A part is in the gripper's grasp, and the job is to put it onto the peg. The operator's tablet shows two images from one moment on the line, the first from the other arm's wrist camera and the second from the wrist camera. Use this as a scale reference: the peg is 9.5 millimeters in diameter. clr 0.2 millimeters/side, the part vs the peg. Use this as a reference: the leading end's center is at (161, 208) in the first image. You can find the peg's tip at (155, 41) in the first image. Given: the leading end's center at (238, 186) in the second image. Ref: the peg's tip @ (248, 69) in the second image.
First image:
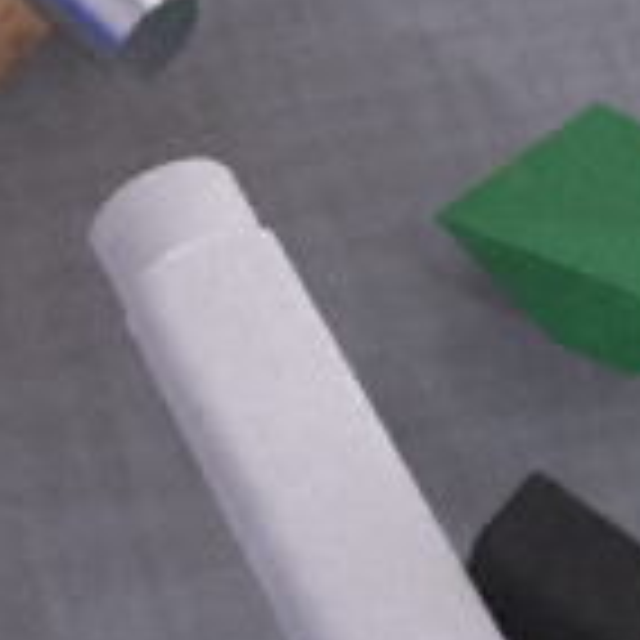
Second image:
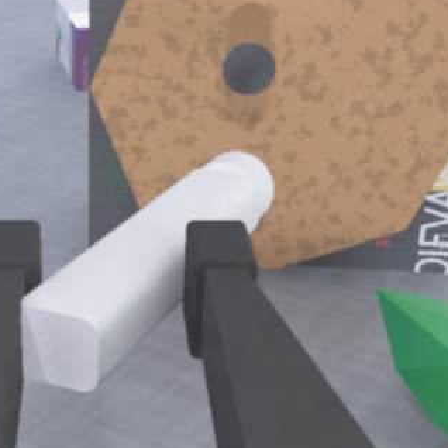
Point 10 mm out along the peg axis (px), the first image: (239, 116)
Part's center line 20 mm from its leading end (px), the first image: (257, 387)
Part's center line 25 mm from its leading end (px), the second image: (188, 229)
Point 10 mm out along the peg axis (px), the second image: (248, 84)
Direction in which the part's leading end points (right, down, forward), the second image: [0.44, -0.37, 0.82]
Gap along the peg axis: 0.22 cm
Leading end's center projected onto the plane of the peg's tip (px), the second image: (238, 182)
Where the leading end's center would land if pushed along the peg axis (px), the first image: (144, 193)
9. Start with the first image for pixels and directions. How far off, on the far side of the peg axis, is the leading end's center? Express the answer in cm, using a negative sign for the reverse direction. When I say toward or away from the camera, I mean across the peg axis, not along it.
1.90
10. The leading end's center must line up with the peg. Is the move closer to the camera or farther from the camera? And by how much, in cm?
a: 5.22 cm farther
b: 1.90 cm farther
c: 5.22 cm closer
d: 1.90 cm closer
d
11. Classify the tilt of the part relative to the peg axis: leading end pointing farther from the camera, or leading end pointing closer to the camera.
Farther
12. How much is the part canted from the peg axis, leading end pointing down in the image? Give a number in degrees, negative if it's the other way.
-16
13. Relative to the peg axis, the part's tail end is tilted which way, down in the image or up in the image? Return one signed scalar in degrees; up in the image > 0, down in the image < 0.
-16
